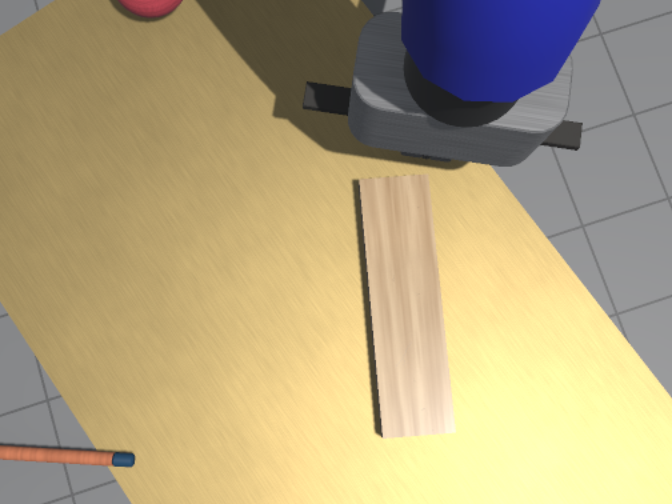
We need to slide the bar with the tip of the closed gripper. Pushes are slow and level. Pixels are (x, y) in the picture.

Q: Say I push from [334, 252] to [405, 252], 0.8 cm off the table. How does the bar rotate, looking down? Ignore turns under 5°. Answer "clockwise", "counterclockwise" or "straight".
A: clockwise
